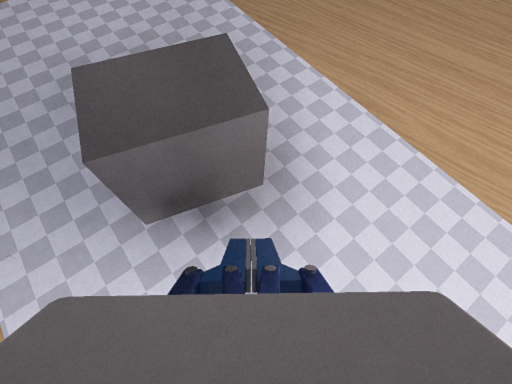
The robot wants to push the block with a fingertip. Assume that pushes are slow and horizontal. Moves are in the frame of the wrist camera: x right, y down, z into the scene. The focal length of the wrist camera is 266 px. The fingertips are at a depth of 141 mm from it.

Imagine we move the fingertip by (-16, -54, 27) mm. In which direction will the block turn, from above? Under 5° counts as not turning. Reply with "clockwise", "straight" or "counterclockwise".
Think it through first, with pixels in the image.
The push goes from (250, 248) to (226, 153).
In the image, it goes mostly up.
The center of mass is at (183, 136). Projected to the push's height, it's at (186, 146).
The push's line passes right of the center of mass.
Pushing up, right of the center of mass, turns it counterclockwise.
Answer: counterclockwise

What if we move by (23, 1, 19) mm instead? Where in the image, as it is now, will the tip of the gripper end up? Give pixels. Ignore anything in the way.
(289, 244)

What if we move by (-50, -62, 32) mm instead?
(175, 142)

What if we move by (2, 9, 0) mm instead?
(254, 266)

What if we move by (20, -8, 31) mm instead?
(282, 226)

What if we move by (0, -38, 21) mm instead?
(251, 178)

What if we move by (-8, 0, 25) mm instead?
(238, 239)
